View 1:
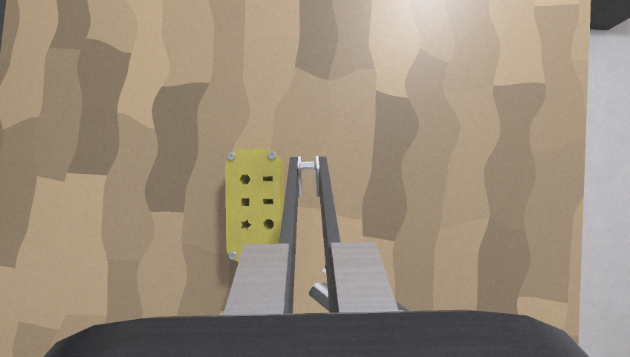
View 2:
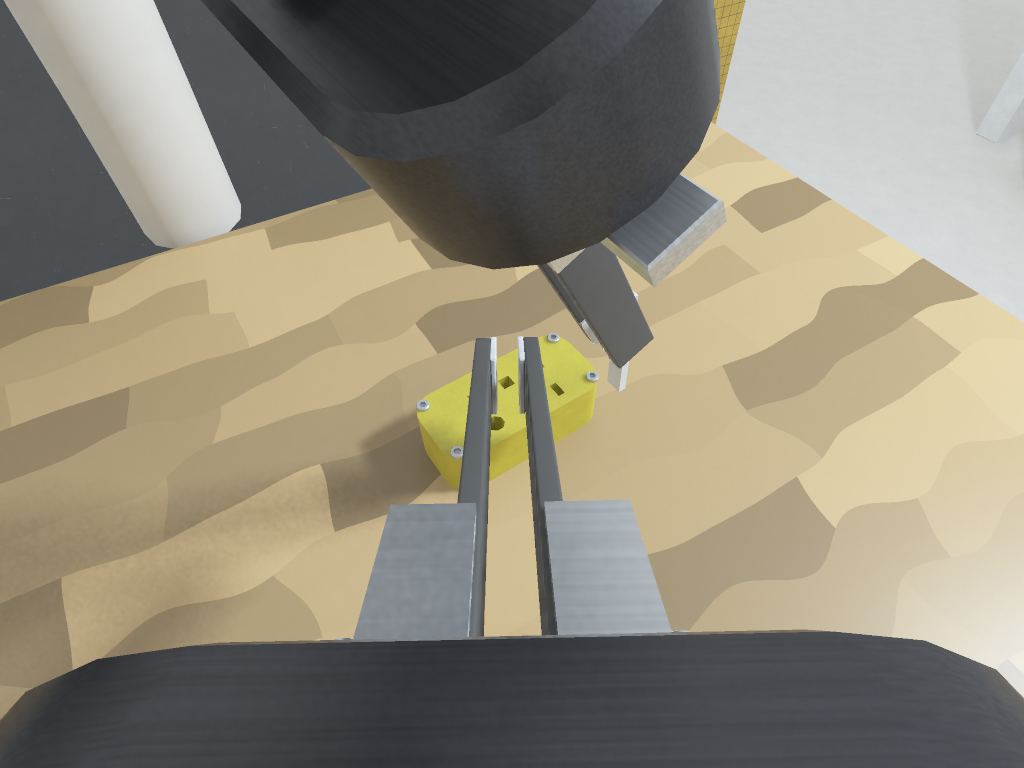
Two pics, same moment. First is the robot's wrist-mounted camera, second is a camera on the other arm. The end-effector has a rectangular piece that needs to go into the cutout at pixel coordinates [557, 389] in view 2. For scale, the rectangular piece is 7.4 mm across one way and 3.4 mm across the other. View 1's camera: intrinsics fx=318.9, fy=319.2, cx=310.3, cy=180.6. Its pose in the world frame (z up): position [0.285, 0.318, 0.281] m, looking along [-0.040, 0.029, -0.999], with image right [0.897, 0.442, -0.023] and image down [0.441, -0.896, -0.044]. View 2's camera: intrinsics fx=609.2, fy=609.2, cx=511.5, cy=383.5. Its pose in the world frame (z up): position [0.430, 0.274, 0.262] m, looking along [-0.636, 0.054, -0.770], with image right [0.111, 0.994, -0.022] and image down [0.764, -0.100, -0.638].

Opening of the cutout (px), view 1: x=267, y=178
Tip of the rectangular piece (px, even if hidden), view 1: x=312, y=171
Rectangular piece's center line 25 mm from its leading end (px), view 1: x=309, y=169
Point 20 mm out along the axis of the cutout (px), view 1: x=263, y=177
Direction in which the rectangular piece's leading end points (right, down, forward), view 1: [0.07, 0.04, 1.00]
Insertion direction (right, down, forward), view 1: [0.02, 0.04, 1.00]
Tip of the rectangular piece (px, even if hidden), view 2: x=616, y=385
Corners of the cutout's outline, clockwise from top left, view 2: x=549, y=385, x=555, y=382, x=564, y=392, x=558, y=396
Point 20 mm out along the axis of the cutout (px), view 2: x=558, y=362
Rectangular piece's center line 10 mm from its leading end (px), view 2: x=618, y=368
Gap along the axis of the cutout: 38 mm
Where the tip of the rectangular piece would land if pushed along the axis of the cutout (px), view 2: x=607, y=437
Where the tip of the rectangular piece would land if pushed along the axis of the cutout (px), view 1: x=313, y=175
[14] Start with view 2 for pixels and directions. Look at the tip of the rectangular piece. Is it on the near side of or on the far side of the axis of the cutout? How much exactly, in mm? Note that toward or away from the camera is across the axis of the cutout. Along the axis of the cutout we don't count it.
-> 25 mm to the near side
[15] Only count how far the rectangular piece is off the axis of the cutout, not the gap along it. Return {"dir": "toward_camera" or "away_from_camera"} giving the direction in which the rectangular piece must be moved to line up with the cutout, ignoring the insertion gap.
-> {"dir": "away_from_camera"}
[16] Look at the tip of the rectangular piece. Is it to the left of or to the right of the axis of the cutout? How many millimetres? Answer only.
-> 26 mm right
